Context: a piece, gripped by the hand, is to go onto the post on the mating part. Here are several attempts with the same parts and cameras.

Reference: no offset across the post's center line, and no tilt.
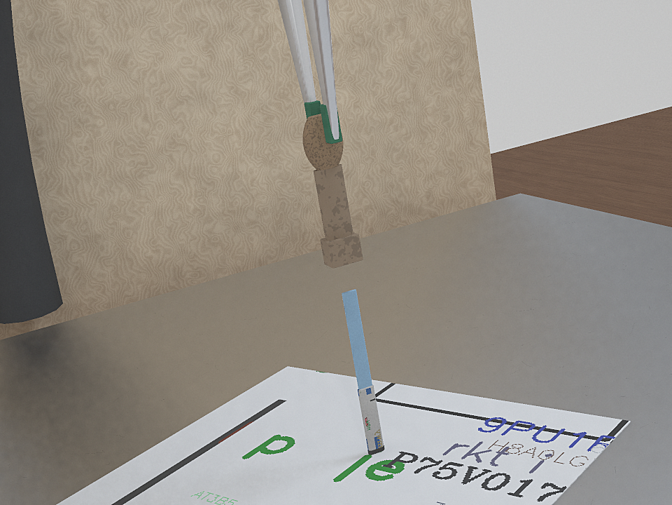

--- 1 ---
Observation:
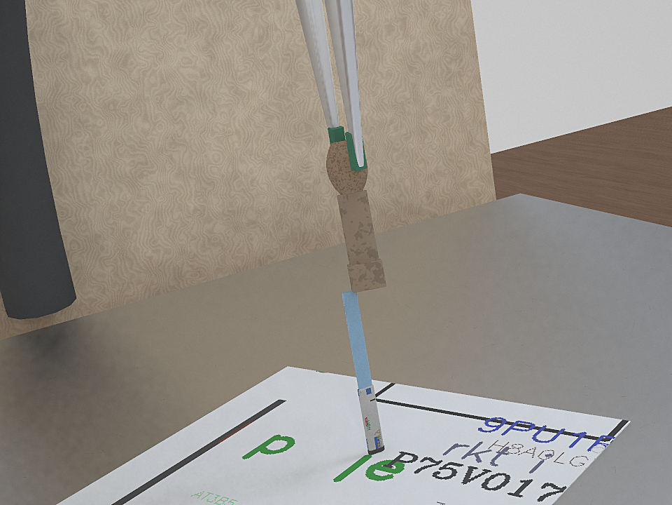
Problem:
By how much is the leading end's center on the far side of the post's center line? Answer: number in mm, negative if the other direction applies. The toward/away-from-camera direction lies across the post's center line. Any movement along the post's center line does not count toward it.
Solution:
-4
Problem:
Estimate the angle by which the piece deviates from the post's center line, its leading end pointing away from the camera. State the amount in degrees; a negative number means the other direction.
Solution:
-10
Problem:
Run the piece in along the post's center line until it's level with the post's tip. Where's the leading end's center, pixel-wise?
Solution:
(369, 290)
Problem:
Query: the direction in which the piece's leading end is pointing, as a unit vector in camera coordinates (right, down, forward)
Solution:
[0.18, 0.98, 0.09]
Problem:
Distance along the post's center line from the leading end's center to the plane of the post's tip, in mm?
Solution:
1 mm

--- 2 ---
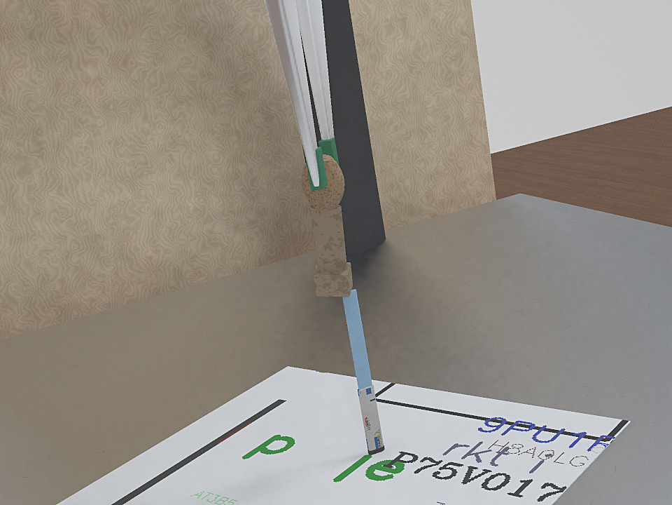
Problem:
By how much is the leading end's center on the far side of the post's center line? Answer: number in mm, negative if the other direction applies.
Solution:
-2
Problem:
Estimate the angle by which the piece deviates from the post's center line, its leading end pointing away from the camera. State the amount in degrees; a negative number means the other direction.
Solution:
17
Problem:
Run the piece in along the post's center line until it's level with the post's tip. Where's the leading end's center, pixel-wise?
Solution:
(335, 295)
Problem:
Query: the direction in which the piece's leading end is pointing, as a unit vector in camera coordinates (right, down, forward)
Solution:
[0.09, 0.84, 0.54]
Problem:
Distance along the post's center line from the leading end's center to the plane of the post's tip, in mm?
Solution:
3 mm
